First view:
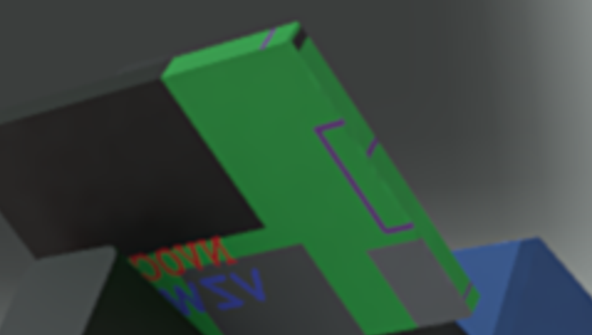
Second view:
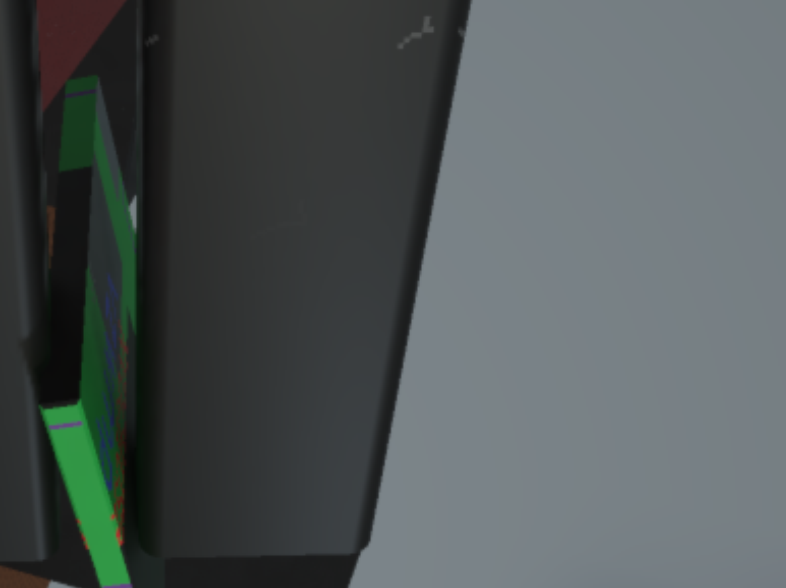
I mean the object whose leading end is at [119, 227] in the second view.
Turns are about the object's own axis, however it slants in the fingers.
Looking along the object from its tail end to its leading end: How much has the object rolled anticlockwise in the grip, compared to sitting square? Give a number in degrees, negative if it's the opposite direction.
+11
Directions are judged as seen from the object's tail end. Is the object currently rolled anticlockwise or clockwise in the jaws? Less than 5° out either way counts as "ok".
Anticlockwise
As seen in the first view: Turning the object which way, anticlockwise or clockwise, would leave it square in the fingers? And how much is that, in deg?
11° anticlockwise
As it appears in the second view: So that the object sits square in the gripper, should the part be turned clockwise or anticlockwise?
Clockwise
